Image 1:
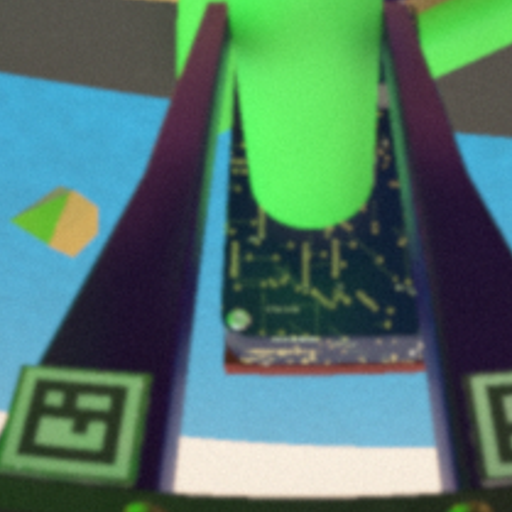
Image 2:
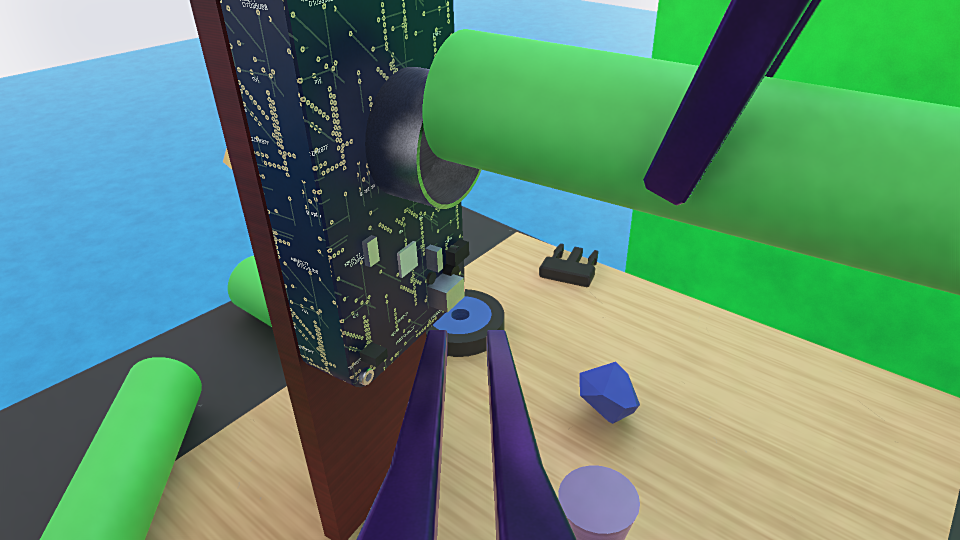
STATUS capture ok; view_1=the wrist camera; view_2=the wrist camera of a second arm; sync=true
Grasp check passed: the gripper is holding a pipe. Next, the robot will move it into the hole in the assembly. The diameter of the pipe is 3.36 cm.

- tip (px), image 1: [311, 176]
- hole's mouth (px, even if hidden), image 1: [315, 139]
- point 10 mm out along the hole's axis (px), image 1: [315, 120]
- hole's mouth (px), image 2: [456, 143]
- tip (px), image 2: [459, 96]
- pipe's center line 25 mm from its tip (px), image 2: [545, 114]
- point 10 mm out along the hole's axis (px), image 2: [487, 150]
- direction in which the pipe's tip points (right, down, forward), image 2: [-0.86, -0.29, 0.42]
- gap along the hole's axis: 0.8 mm
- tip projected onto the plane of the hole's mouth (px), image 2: [456, 96]
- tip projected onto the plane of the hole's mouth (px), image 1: [311, 177]
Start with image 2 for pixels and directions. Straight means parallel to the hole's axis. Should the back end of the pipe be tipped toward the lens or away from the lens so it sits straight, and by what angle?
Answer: Toward the lens, 1.7°
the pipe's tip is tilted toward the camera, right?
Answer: yes
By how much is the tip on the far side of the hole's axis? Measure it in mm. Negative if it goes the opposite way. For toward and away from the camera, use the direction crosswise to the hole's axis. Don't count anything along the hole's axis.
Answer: -4.2
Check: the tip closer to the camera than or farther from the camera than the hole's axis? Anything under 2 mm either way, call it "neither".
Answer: closer
